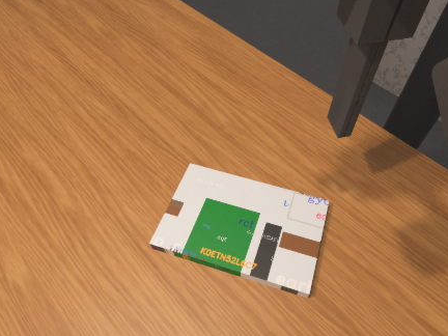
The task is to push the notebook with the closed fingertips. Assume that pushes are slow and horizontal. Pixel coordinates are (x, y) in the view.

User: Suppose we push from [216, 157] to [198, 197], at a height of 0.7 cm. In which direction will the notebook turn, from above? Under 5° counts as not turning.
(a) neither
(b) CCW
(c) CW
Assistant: b
